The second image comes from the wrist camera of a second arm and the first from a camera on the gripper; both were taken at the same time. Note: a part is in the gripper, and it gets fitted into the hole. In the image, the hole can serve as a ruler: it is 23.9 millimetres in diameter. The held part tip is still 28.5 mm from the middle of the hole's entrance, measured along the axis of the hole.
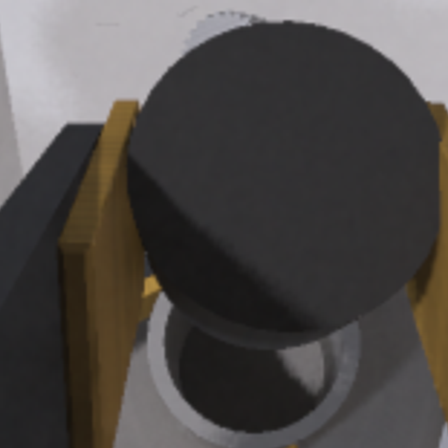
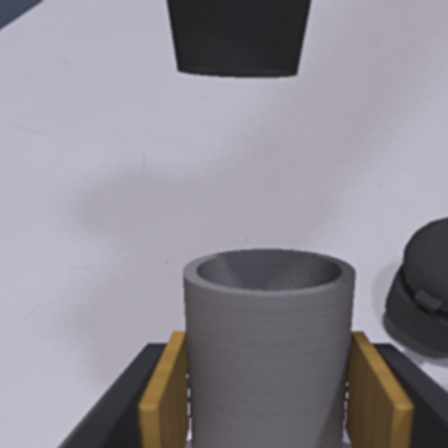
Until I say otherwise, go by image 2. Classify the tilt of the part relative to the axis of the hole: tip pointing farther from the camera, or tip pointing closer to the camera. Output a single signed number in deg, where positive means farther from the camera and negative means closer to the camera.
-3
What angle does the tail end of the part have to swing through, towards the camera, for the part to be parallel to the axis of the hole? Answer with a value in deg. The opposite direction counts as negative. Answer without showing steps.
+3
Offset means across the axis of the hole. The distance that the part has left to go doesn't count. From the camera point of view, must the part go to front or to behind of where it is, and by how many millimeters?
To front, 3 mm
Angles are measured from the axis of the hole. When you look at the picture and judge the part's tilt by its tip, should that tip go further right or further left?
The tip should go further right.
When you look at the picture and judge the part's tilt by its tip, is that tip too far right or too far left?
The tip is too far left.
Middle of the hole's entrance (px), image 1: (253, 341)
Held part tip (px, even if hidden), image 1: (255, 260)
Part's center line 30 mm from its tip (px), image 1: (279, 194)
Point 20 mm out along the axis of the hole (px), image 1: (255, 321)
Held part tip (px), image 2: (237, 73)
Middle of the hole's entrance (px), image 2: (269, 269)
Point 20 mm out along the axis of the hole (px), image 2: (270, 137)
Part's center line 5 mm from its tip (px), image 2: (238, 34)
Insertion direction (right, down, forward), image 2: [0.00, 0.90, 0.43]
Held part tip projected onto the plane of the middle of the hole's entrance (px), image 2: (239, 264)
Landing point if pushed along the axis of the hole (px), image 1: (252, 300)
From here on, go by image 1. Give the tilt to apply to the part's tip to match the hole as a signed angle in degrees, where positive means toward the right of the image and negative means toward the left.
+3°
